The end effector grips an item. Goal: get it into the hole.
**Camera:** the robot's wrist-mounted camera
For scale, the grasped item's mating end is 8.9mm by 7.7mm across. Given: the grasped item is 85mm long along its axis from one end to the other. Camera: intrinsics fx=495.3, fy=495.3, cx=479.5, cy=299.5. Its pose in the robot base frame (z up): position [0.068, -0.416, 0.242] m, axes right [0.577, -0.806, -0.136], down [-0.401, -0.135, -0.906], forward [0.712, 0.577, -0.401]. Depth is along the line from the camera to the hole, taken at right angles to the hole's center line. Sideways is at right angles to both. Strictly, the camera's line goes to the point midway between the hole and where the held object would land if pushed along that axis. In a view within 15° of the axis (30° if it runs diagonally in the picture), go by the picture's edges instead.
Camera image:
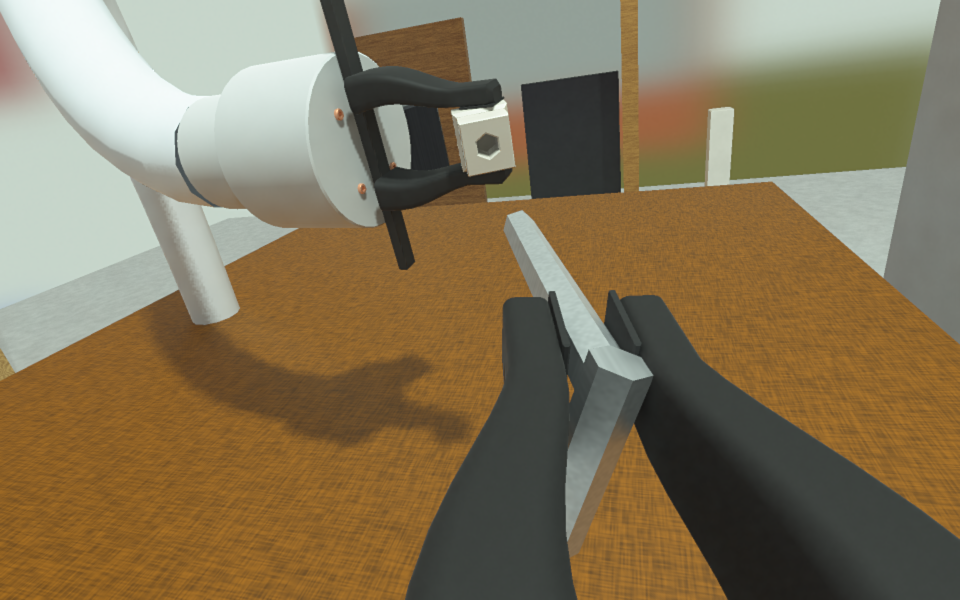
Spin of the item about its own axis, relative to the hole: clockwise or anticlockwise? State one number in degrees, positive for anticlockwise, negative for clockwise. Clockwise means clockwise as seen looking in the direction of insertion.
-23
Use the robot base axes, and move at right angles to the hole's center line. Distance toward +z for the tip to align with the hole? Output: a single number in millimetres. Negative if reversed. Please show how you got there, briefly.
Move to the right ≈ 1.6 mm, along [0.59, -0.75, 0.30]
Move away from the viewer ≈ -5.3 mm, along [0.30, -0.15, -0.94]
z: 1.6 × 0.3 + -5.3 × -0.94 = 5.5 mm
Final answer: +5.5
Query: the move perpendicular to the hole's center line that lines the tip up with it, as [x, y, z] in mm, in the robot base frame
[-0.6, -0.4, 5.4]
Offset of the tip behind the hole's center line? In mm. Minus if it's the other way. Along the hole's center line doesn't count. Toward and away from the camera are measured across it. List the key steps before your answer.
Tip at (518, 224), hole at (487, 146)
Gap along the axis ≈ 67.5 mm
Pushed straight in, it lands at (489, 160)
Its miss has a component of 13.2 px away from the viewer
Scale that way ≈ 2.51 px/mm
Offset = 13.2 / 2.51 = 5.3 mm
Final answer: +5.3
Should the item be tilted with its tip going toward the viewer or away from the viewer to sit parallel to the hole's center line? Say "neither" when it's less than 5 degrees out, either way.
toward
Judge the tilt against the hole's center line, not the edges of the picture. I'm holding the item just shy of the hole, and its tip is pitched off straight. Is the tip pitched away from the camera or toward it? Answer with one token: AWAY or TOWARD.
AWAY
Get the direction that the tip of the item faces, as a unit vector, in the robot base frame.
[0.76, 0.65, 0.02]
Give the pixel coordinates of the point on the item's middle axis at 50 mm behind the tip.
(558, 296)
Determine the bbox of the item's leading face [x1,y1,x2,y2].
[505, 212, 530, 237]
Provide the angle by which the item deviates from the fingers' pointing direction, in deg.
7 degrees
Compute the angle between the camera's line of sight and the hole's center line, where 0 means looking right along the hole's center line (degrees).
15 degrees
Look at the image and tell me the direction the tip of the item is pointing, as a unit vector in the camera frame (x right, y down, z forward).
[-0.08, -0.41, 0.91]
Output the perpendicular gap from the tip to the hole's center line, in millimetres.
5.5 mm
